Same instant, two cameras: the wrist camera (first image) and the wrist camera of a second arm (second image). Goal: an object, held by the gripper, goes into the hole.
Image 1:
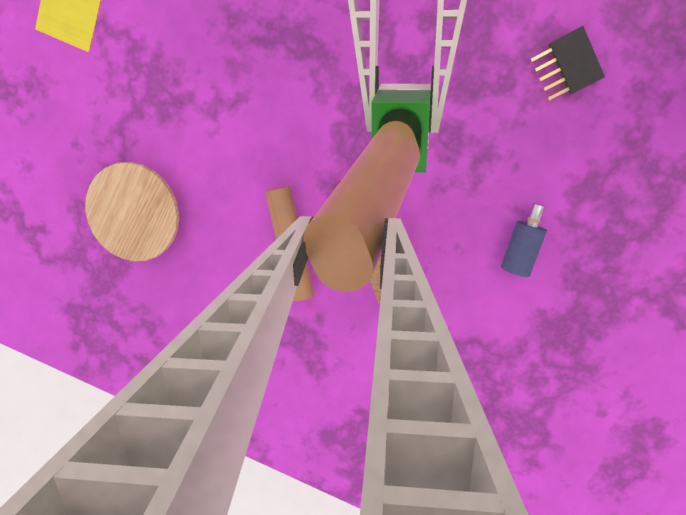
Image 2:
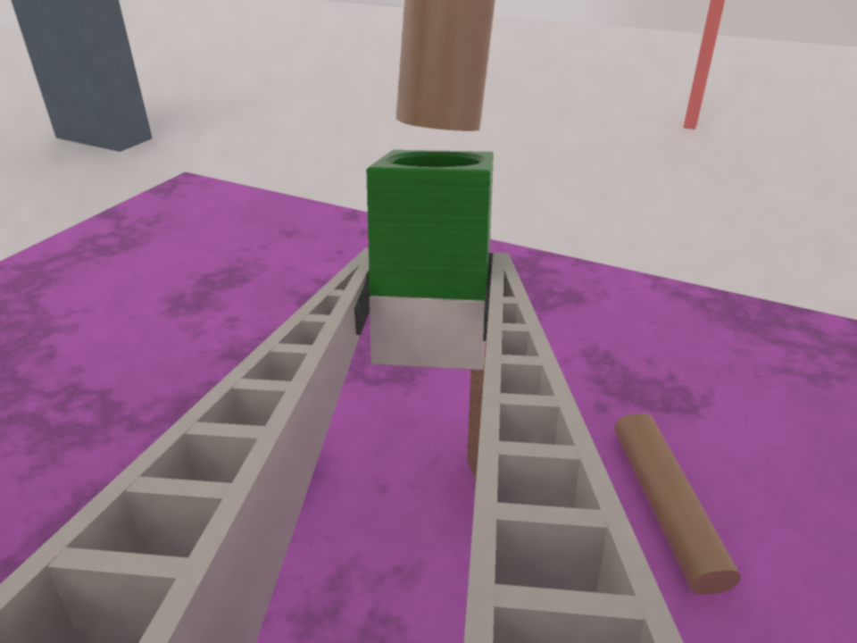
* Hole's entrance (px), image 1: [399, 138]
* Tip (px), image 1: [398, 147]
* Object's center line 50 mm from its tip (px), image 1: [375, 188]
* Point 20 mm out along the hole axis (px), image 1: [395, 151]
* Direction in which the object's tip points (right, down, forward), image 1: [0.25, -0.46, 0.86]
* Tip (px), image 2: [437, 124]
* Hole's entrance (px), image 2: [435, 158]
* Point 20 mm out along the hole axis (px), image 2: [436, 59]
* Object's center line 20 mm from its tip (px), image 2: [446, 22]
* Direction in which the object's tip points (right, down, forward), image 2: [-0.09, 0.93, 0.37]
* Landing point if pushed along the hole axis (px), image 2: [436, 157]
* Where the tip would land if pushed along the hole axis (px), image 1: [399, 143]

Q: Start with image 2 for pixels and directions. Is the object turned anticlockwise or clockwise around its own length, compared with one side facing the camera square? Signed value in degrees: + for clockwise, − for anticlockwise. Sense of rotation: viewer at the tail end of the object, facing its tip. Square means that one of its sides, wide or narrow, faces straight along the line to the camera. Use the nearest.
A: -15

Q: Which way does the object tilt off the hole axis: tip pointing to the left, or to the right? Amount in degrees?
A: Left, 5°

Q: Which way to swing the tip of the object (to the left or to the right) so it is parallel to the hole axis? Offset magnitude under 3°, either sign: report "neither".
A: Right

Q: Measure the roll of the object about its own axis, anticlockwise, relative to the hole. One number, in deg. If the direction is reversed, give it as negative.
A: 21

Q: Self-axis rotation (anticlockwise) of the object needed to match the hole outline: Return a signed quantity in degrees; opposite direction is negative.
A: -21

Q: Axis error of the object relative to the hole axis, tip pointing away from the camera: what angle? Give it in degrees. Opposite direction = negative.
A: 1

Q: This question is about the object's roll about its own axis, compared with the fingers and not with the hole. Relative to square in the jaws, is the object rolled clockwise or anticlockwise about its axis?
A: Anticlockwise

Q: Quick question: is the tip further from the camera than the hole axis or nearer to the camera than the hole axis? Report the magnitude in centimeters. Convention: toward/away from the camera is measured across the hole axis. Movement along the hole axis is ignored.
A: Further, 0.2 cm
